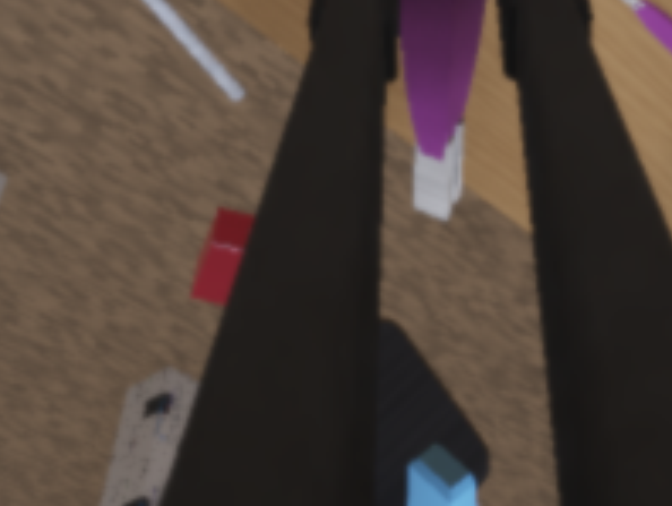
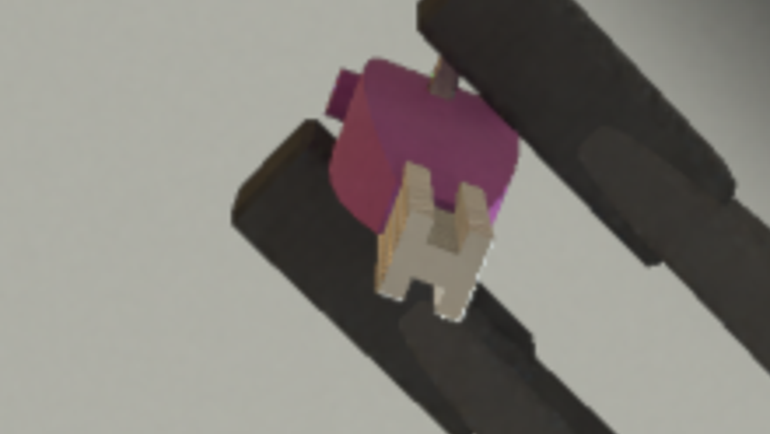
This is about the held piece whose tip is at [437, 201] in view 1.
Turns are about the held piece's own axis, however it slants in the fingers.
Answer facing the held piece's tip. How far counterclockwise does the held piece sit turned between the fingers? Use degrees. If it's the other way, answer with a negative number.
24.2
